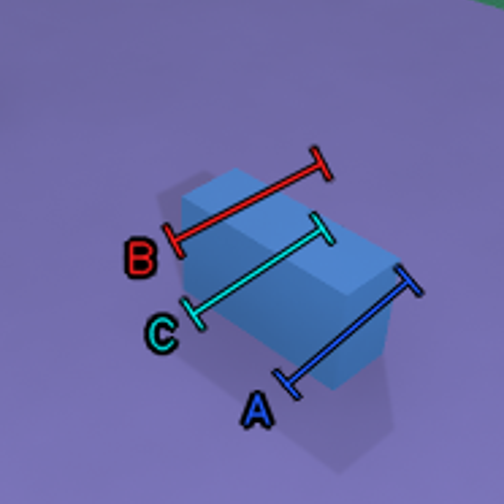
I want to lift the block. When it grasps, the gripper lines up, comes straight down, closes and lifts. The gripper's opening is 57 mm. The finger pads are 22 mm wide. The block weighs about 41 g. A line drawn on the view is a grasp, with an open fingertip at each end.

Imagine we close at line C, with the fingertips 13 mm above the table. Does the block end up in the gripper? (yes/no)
yes
